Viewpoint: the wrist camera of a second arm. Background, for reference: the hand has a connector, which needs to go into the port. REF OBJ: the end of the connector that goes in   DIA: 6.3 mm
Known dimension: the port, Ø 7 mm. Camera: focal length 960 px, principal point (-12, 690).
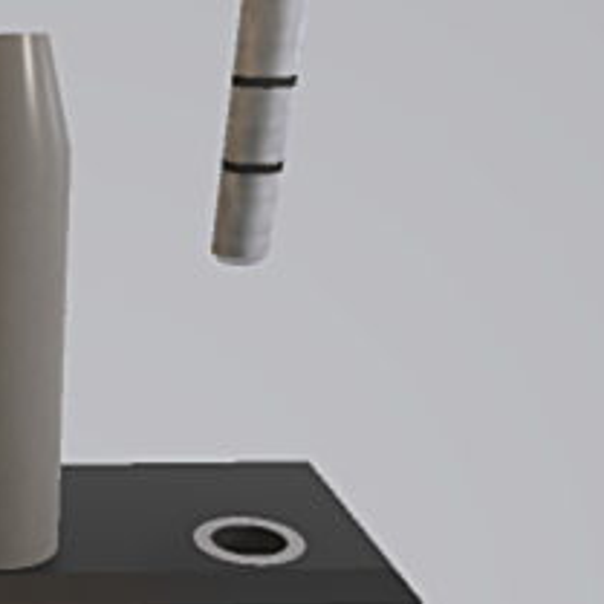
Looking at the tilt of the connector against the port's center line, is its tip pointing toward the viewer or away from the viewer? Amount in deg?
Away, 3 degrees
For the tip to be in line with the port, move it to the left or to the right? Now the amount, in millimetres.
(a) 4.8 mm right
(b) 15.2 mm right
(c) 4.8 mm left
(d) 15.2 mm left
a
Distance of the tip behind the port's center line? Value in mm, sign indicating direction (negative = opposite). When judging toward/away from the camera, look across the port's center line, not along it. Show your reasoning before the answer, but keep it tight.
Tip at (238, 260), port at (248, 540)
Gap along the axis ≈ 17.5 mm
Pushed straight in, it lands at (218, 416)
Its miss has a component of 118.6 px away from the viewer
Scale that way ≈ 3.44 px/mm
Offset = 118.6 / 3.44 = 34.5 mm
Final answer: +34.5
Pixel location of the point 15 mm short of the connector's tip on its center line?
(260, 102)
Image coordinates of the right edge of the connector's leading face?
(259, 261)
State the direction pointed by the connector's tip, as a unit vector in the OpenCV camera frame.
[0.01, 0.79, 0.61]
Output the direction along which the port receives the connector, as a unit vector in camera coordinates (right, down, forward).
[0.01, 0.83, 0.56]
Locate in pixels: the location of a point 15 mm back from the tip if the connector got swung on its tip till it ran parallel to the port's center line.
(259, 101)
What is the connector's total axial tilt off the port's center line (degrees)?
3 degrees
